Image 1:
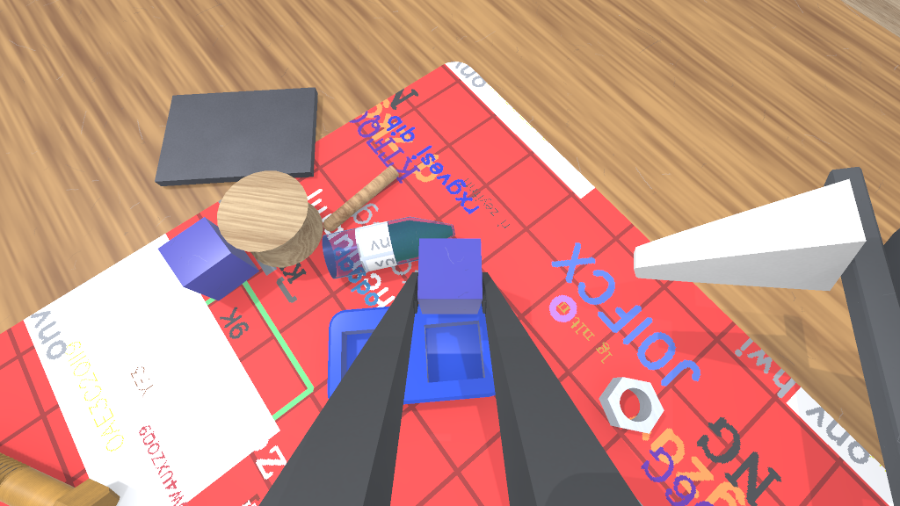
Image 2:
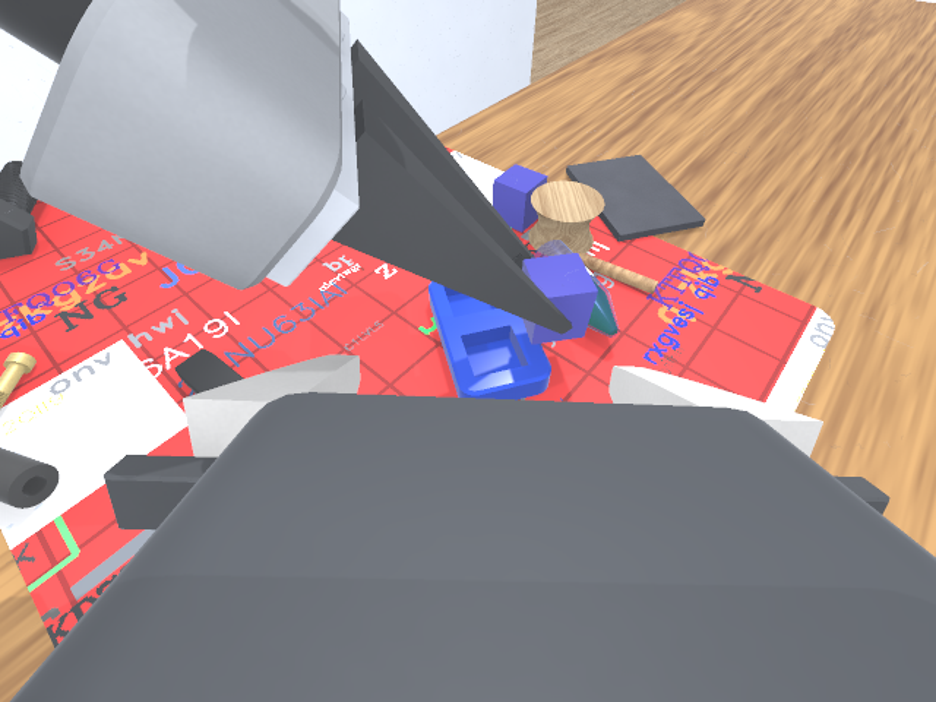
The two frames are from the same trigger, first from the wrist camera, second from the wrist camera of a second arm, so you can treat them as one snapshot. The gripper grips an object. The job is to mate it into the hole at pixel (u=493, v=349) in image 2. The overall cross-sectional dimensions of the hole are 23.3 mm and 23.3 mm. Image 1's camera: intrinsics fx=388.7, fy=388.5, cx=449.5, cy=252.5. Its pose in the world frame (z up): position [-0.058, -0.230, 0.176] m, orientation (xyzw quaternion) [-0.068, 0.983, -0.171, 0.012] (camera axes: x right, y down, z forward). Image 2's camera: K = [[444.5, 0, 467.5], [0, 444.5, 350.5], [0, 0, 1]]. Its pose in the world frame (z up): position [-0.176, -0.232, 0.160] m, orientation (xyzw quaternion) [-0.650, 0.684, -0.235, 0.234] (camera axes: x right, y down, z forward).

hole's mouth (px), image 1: x=454, y=350
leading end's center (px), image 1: x=449, y=287
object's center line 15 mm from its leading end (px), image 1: x=449, y=276
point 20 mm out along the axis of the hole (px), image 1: x=454, y=345
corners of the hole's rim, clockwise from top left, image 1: x=424, y=324, x=479, y=320, x=485, y=377, x=427, y=382
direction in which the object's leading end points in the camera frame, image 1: [0.00, 0.35, 0.94]
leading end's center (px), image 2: x=549, y=321
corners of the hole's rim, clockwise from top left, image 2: x=460, y=335, x=510, y=324, x=528, y=364, x=474, y=377
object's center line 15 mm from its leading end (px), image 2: x=555, y=295
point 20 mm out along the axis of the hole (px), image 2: x=495, y=317
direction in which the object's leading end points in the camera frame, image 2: [0.00, 0.62, 0.78]
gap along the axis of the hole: 11.2 mm
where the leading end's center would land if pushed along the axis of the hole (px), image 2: x=546, y=338
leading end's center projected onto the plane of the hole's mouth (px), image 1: x=449, y=293
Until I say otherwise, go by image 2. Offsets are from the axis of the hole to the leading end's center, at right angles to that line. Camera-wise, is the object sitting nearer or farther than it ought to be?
farther
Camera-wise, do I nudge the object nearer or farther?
nearer
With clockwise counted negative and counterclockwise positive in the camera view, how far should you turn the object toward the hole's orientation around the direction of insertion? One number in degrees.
+5°
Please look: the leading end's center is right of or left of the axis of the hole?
right
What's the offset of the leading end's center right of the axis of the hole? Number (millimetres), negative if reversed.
22.0
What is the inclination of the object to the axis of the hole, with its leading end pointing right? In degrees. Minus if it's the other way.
-1
